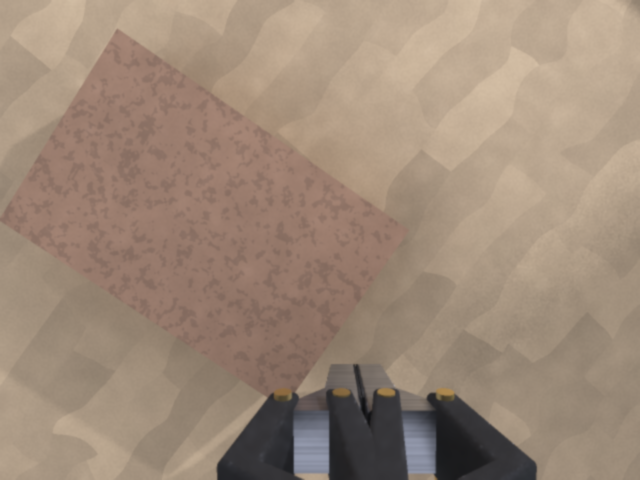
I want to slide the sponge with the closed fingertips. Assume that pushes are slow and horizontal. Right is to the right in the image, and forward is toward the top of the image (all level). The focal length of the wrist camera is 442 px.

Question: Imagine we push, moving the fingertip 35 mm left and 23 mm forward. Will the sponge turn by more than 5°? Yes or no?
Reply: Yes
